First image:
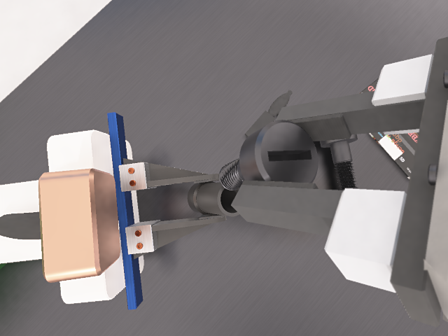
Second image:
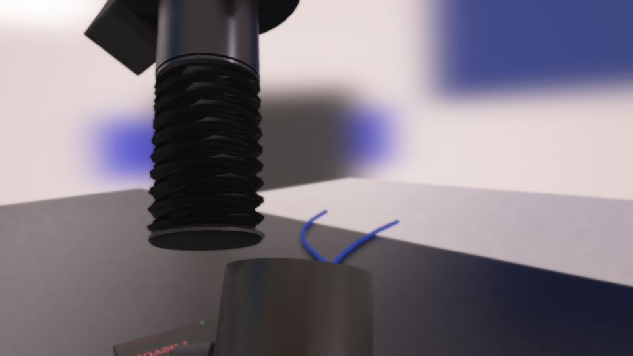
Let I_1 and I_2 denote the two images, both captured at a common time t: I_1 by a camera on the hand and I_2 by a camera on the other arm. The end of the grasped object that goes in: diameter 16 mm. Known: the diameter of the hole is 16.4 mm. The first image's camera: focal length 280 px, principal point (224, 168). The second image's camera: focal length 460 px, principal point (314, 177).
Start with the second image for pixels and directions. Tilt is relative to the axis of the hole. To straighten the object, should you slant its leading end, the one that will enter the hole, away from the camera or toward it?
toward
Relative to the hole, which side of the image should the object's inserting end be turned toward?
Left
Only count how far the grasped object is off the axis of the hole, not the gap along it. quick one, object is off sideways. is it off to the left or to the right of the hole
to the left
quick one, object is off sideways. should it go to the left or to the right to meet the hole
to the right
